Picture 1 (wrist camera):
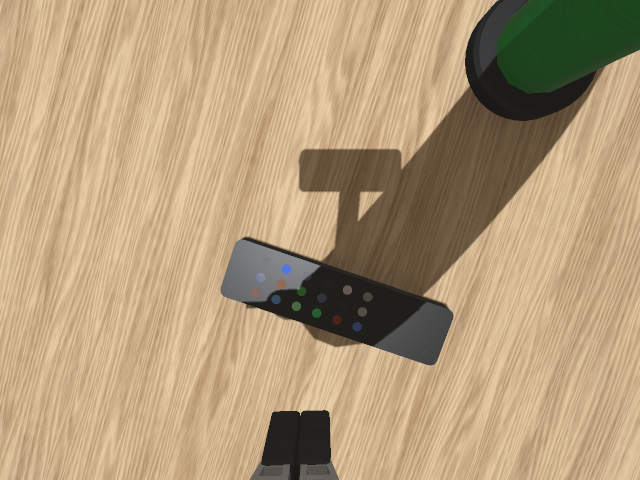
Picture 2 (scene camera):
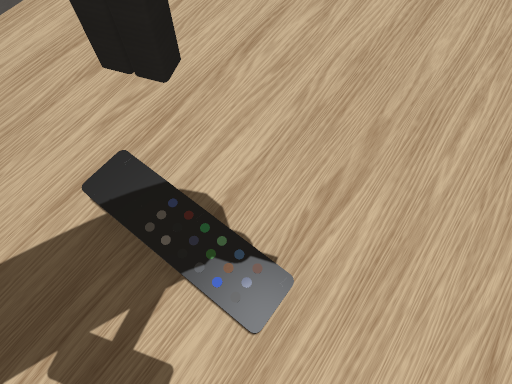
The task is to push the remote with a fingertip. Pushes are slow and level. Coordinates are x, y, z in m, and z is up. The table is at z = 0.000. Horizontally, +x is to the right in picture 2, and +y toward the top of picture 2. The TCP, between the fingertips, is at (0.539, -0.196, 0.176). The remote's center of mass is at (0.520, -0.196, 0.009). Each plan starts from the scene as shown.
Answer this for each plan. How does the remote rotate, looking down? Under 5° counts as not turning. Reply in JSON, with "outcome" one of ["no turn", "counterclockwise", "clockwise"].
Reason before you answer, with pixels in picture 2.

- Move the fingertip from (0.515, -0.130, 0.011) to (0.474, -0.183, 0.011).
Center of mass: (183, 234)
Path: (185, 157) to (124, 217)
Looking along the push, its line passes 0.044 m right of the center of mass.
Pushing on the right turns it counterclockwise.
Answer: {"outcome": "counterclockwise"}

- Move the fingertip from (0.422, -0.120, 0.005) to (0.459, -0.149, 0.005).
Center of mass: (183, 234)
Path: (78, 150) to (116, 181)
The line of the push goes through the center of mass.
That leaves almost no lever to turn it.
Answer: {"outcome": "no turn"}

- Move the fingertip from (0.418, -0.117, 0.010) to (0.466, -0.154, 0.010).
Center of mass: (183, 234)
Path: (71, 144) to (120, 183)
The line of the push goes through the center of mass.
That leaves almost no lever to turn it.
Answer: {"outcome": "no turn"}

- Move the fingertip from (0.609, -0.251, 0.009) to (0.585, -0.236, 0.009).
Center of mass: (183, 234)
Path: (308, 312) to (272, 290)
The line of the push goes through the center of mass.
That leaves almost no lever to turn it.
Answer: {"outcome": "no turn"}

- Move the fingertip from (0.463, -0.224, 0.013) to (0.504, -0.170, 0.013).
Center of mass: (183, 234)
Path: (98, 271) to (165, 201)
Looking along the push, its line passes 0.028 m left of the center of mass.
Pushing on the left turns it clockwise.
Answer: {"outcome": "clockwise"}
